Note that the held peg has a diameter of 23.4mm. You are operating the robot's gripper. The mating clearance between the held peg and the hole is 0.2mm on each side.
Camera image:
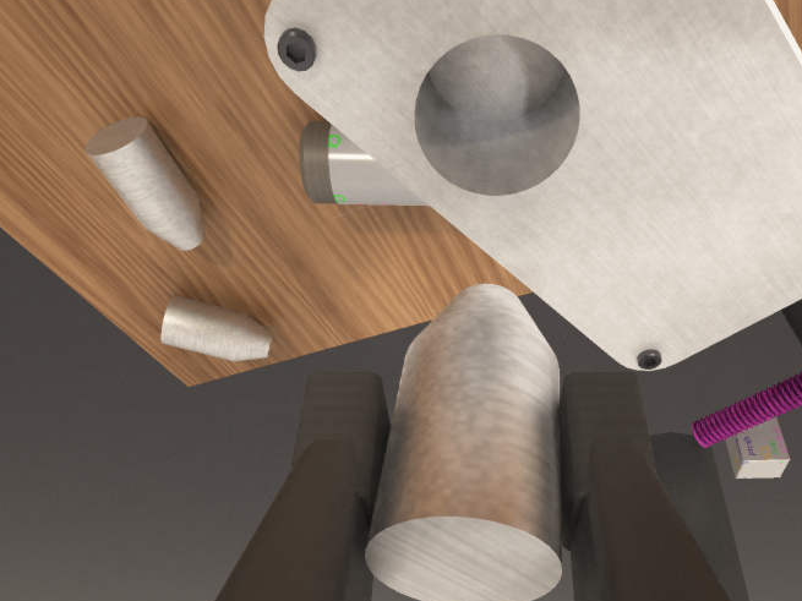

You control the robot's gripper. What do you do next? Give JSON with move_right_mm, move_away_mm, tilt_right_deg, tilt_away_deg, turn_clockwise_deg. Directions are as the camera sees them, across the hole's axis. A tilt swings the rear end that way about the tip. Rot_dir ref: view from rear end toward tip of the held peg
{"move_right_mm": 1.3, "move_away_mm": -25.1, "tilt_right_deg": 3, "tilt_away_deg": 3, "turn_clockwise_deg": 0}
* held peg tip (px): (487, 312)
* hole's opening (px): (496, 123)
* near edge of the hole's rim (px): (497, 34)
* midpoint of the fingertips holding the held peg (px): (472, 407)
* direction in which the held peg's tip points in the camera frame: [0.08, -0.77, 0.63]
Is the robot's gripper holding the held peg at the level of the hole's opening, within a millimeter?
no
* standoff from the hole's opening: 12.8 mm
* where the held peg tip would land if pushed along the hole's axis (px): (487, 261)
